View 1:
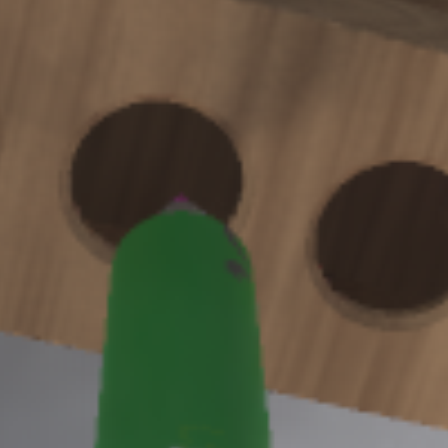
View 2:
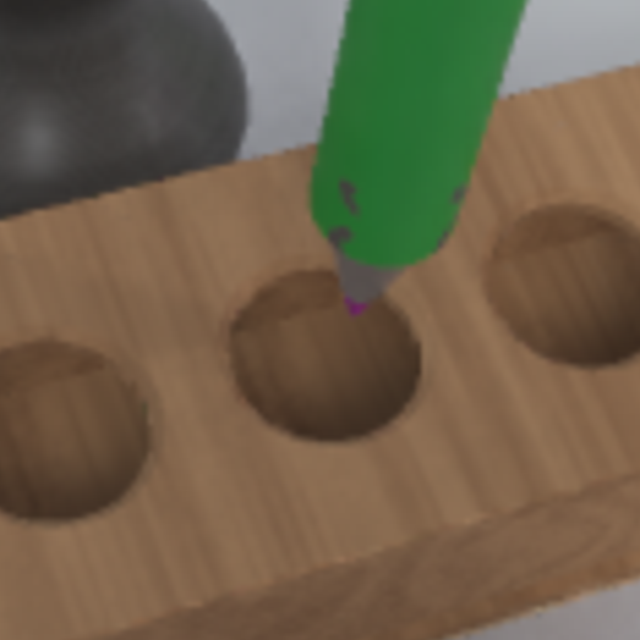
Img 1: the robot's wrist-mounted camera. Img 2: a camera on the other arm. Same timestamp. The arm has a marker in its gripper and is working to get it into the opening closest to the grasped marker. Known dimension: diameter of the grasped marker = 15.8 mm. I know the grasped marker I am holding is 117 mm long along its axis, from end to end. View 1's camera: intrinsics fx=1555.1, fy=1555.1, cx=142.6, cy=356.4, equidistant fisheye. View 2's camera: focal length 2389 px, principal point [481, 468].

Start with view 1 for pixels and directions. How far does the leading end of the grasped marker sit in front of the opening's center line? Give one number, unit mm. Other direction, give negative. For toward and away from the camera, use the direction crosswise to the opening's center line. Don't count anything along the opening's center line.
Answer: 0.2
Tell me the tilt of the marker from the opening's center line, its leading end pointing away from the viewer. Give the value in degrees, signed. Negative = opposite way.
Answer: 0
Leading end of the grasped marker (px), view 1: [181, 201]
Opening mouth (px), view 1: [156, 187]
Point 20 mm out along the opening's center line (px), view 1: [154, 249]
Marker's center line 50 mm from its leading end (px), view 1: [182, 397]
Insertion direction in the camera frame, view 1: [0.02, -0.46, 0.89]
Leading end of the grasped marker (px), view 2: [354, 309]
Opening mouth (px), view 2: [327, 347]
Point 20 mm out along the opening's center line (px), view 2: [350, 256]
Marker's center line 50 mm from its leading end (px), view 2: [425, 44]
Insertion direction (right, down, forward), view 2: [-0.18, 0.44, 0.88]
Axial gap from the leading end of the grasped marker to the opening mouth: 5.5 mm
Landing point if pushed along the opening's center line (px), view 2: [348, 333]
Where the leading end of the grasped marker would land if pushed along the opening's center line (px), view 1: [180, 185]
